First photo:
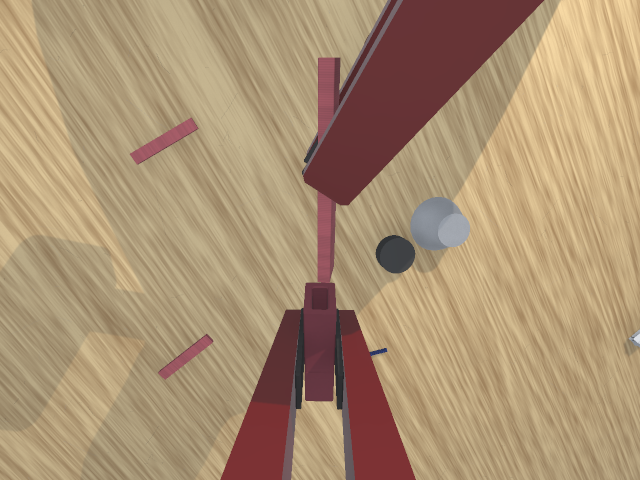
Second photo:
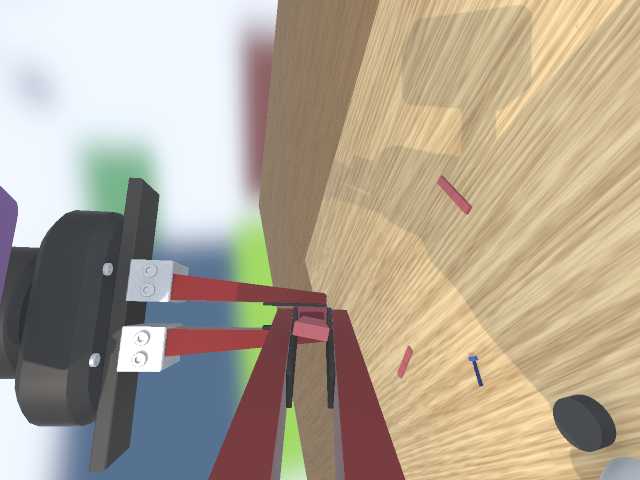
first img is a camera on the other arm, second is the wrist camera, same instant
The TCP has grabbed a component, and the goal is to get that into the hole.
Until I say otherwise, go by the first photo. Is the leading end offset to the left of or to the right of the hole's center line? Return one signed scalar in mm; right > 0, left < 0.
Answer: 1.6

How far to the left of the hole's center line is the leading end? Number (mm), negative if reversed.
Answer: -1.6

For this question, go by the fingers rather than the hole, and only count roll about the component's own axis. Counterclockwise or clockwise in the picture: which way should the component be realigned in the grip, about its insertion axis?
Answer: counterclockwise

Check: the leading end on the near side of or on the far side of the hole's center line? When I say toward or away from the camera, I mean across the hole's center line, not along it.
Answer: Far side

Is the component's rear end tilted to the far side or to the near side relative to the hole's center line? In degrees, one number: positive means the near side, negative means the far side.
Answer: 0

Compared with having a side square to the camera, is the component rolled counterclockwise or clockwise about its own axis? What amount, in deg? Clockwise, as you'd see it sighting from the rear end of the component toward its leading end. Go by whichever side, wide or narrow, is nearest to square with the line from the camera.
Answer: Clockwise, 9°

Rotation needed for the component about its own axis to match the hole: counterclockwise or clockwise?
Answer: Counterclockwise

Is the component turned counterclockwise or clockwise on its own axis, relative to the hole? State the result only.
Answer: Clockwise
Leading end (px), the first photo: (325, 273)
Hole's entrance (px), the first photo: (320, 297)
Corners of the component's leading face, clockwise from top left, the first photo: (322, 264), (334, 265), (329, 283), (317, 281)
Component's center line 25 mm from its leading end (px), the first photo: (327, 187)
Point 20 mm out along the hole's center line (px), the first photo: (320, 235)
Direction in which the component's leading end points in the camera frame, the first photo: [-0.01, 0.88, 0.48]
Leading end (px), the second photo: (313, 322)
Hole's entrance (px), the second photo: (311, 317)
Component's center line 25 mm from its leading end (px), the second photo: (312, 325)
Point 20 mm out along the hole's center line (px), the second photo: (311, 319)
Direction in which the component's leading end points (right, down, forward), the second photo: [-0.01, 0.19, 0.98]
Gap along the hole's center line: 7.8 mm
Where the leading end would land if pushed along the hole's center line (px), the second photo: (313, 321)
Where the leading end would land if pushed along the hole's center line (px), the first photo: (325, 295)
